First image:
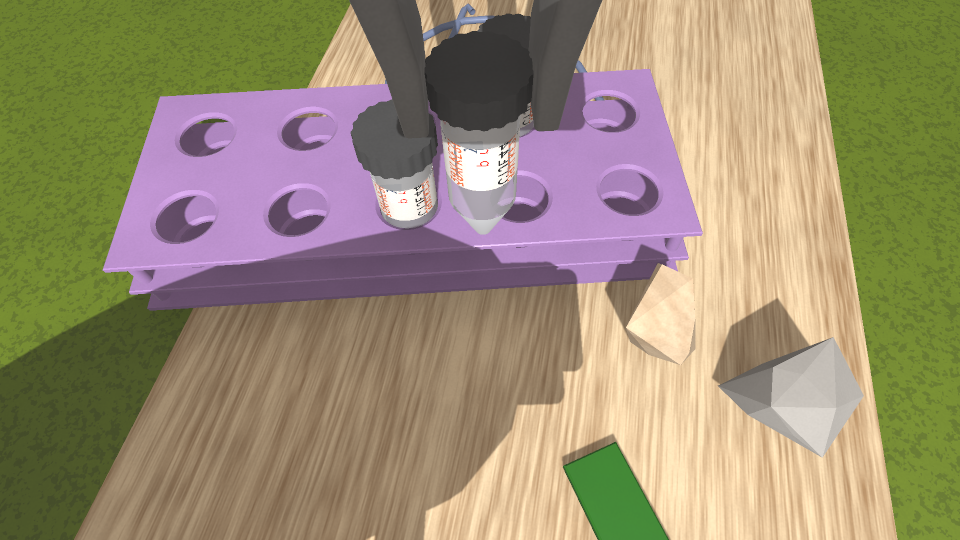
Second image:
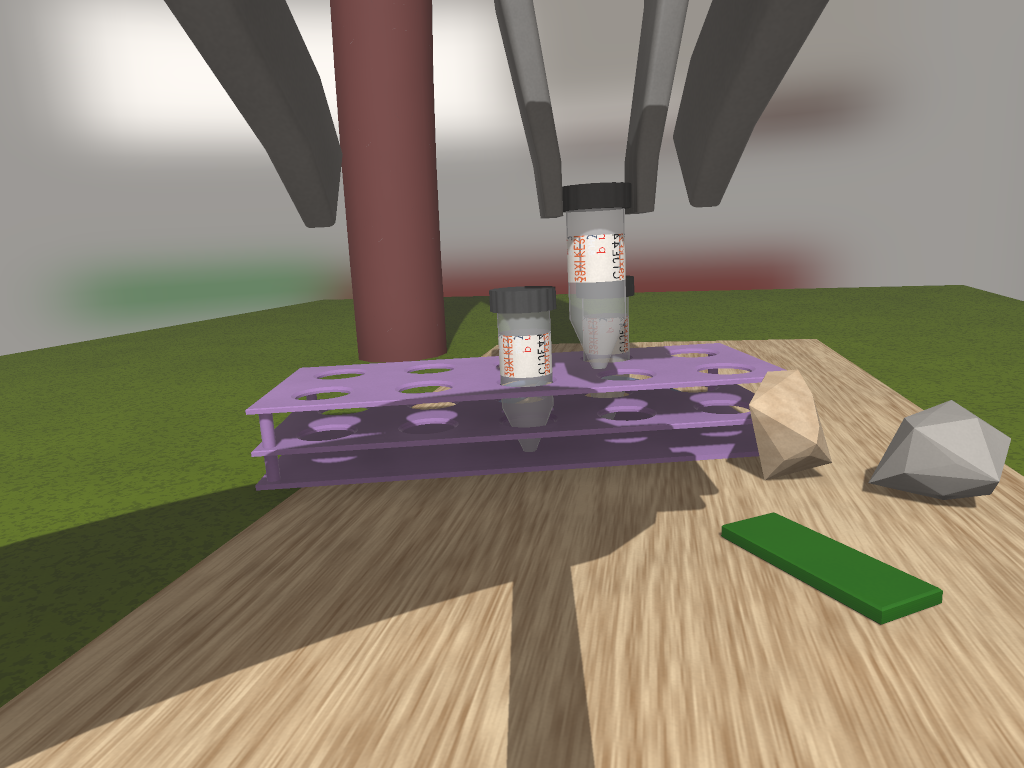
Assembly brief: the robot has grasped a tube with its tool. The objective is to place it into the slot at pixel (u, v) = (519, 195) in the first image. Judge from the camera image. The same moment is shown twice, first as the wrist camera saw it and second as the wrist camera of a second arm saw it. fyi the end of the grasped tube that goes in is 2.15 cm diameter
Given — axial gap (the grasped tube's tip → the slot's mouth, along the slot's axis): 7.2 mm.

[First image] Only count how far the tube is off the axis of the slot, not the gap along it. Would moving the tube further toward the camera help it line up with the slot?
No

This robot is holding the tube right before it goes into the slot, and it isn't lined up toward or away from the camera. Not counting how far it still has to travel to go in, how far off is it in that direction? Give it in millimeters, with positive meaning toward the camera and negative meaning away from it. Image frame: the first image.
+20 mm

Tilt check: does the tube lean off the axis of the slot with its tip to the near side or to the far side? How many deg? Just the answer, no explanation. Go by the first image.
0 deg
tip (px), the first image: (483, 228)
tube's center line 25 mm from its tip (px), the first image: (481, 181)
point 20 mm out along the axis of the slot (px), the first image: (521, 159)
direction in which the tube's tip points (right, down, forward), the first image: [0.02, 0.52, 0.85]
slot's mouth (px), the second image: (626, 374)
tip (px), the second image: (599, 367)
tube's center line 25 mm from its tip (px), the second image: (597, 302)
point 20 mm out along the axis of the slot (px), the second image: (625, 326)
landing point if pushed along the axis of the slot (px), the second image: (599, 385)
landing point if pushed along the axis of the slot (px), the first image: (483, 239)

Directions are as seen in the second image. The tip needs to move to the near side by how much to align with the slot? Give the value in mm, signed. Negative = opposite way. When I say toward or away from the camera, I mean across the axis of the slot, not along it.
-21

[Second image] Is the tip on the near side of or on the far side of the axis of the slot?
near side
